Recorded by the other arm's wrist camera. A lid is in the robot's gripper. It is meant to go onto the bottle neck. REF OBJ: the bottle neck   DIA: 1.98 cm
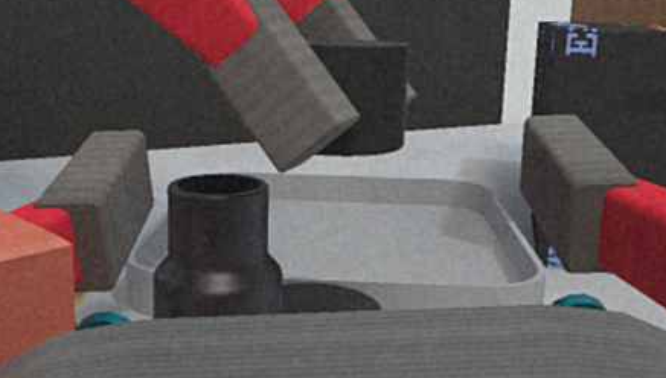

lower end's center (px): (337, 143)
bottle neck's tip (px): (218, 184)
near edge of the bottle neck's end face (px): (214, 197)
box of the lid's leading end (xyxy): [269, 131, 403, 156]
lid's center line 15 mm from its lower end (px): (339, 61)
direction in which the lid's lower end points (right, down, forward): [-0.03, 0.98, 0.19]
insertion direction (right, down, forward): [-0.03, 0.98, 0.19]
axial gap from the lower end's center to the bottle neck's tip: 11 mm
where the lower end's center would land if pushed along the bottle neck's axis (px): (335, 199)
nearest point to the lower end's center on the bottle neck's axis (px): (218, 131)
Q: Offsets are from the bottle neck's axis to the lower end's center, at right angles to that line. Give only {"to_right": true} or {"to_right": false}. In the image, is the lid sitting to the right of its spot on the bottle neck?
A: {"to_right": true}
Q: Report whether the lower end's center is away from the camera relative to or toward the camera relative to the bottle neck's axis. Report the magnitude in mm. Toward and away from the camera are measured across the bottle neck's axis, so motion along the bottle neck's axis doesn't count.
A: toward, 11 mm
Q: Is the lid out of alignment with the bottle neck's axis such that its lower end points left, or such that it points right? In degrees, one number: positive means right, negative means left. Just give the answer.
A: 0
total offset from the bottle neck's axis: 25 mm
